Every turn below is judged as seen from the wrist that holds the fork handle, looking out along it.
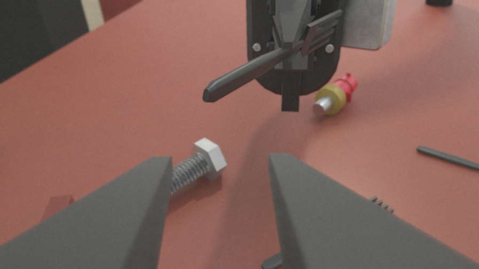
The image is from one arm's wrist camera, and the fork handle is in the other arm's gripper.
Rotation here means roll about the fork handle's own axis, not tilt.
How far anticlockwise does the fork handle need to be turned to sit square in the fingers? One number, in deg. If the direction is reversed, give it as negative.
-20
